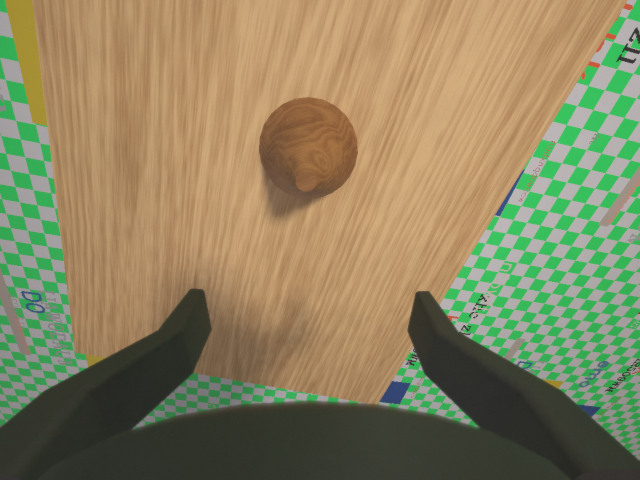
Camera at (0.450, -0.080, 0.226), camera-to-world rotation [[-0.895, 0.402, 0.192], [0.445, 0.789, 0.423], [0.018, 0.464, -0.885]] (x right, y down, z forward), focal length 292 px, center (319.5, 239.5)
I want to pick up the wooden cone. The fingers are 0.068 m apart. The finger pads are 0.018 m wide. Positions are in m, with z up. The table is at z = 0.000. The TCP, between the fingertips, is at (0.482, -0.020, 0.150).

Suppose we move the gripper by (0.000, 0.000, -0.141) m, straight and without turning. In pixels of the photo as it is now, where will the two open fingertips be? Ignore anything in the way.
(267, 184) and (356, 186)

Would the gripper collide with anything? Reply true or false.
true
